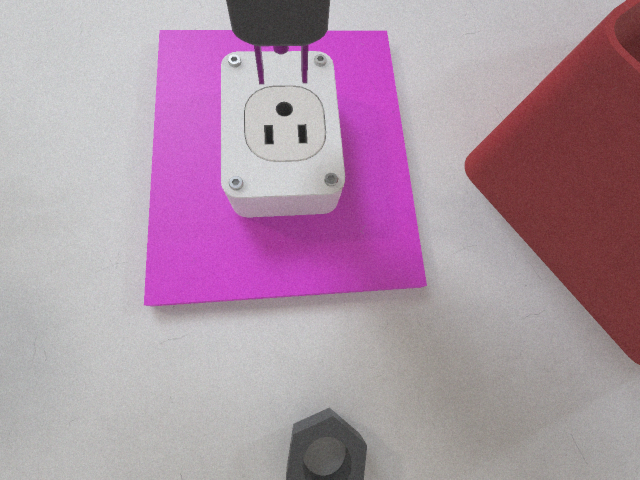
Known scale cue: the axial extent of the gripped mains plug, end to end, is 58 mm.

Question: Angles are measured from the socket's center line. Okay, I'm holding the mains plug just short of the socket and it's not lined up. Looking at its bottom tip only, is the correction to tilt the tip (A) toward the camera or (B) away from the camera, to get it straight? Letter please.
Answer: B

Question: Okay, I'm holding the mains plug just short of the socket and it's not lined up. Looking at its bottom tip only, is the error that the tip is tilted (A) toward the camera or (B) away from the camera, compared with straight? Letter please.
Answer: A

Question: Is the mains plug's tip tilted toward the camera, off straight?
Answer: Yes.

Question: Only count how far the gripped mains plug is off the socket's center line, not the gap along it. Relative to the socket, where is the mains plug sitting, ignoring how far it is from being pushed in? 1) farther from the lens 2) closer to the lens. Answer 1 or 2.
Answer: 1
